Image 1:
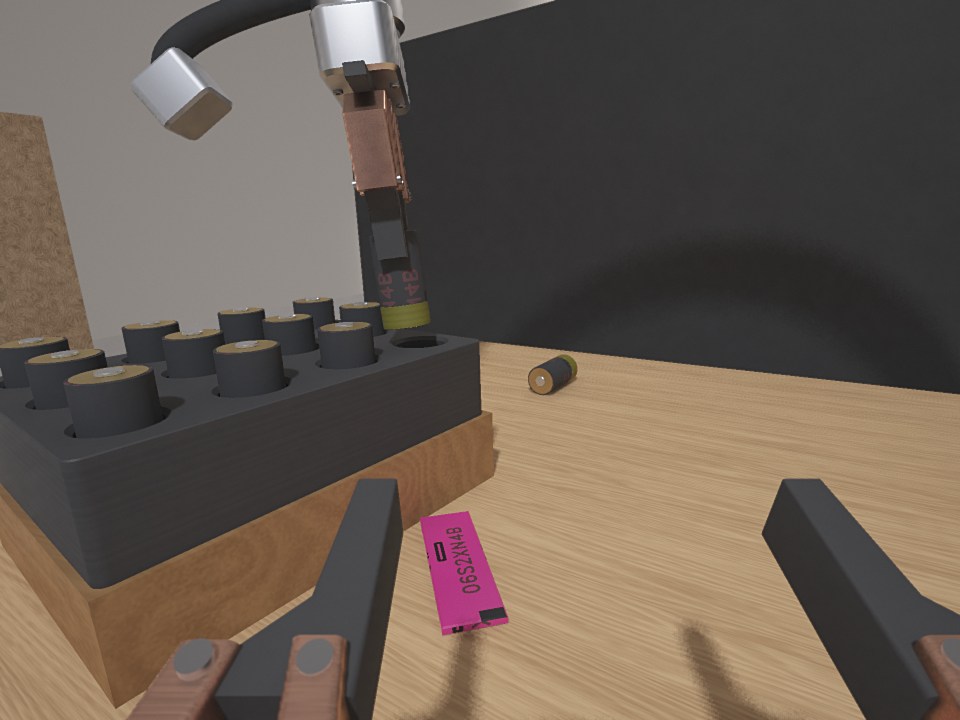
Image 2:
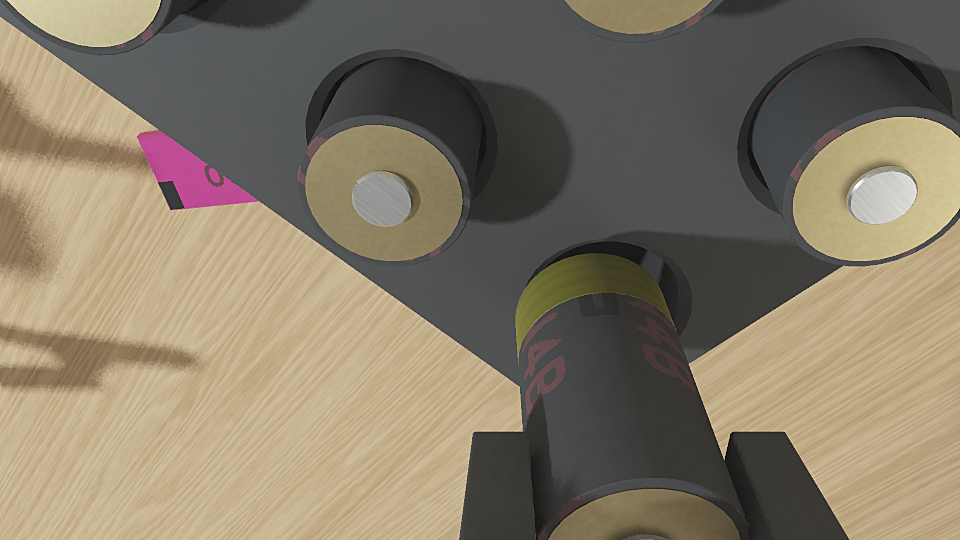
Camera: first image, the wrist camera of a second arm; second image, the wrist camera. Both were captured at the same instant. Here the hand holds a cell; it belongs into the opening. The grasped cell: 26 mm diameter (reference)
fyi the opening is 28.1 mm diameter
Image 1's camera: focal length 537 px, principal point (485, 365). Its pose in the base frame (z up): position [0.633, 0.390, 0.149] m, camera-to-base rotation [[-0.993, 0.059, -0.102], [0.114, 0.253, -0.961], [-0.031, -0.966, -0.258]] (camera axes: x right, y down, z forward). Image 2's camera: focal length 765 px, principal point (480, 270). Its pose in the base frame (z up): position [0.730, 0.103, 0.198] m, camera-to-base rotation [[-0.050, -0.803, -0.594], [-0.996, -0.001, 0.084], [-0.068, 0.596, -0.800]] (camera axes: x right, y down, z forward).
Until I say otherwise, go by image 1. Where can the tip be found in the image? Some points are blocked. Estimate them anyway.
(407, 325)
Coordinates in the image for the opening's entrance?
(420, 341)
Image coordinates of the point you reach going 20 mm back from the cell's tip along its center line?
(401, 289)
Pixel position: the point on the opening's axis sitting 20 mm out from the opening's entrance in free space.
(418, 306)
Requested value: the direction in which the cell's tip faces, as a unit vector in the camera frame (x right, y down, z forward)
[0.13, 0.97, 0.20]
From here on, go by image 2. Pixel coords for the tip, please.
(589, 316)
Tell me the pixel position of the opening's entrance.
(605, 308)
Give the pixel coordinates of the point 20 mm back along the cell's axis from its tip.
(605, 391)
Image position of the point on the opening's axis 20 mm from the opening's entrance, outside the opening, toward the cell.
(613, 383)
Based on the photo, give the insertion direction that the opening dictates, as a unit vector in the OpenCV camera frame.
[0.07, -0.60, 0.80]
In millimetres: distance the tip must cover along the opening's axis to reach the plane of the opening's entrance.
10.1 mm
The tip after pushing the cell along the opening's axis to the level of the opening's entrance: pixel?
(587, 281)
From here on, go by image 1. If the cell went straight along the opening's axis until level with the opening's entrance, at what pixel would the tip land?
(408, 343)
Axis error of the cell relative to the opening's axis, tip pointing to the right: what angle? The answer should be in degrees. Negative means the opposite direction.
5
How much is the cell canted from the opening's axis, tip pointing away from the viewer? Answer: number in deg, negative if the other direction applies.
-4
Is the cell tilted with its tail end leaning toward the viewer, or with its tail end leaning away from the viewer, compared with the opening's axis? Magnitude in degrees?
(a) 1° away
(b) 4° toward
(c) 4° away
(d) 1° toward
c
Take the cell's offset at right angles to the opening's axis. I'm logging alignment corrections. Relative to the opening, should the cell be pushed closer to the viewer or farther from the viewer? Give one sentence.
It should be pushed farther from the viewer.
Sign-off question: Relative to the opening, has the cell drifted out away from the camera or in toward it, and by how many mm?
In toward the camera, 3.5 mm
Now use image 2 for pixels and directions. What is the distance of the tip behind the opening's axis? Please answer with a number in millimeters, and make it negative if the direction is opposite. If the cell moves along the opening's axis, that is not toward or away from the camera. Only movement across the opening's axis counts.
-6.8
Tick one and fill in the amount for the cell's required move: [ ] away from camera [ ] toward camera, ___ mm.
Away from camera, 6.8 mm
